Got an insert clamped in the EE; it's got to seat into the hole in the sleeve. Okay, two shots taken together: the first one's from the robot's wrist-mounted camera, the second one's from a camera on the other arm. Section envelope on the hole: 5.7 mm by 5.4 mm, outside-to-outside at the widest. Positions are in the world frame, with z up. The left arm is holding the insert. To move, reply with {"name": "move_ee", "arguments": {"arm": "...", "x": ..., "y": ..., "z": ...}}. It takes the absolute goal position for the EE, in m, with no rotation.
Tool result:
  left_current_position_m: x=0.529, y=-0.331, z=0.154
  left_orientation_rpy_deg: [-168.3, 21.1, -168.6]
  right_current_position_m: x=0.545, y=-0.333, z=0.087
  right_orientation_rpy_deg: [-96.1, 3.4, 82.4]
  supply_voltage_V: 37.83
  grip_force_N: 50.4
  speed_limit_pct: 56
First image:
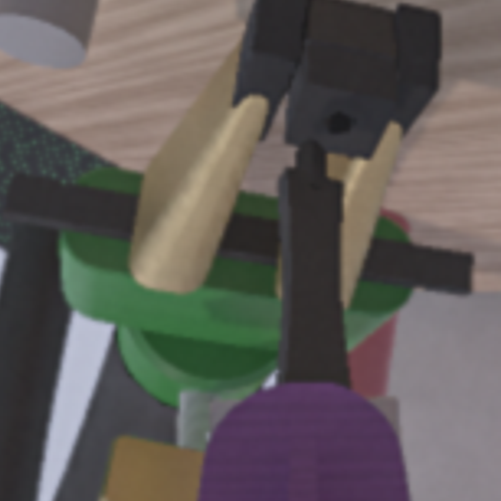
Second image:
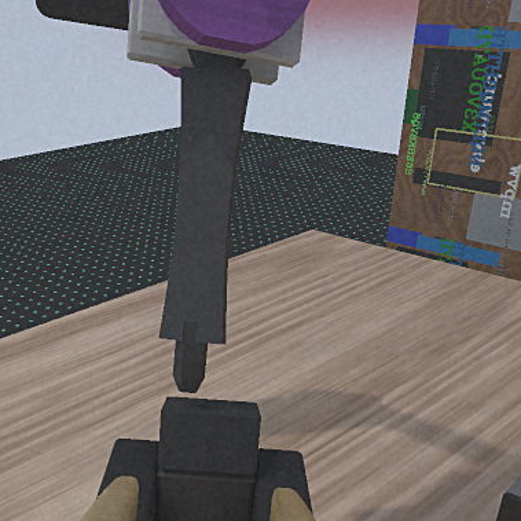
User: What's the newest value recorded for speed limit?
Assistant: 56%

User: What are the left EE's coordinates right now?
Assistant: x=0.529, y=-0.331, z=0.154
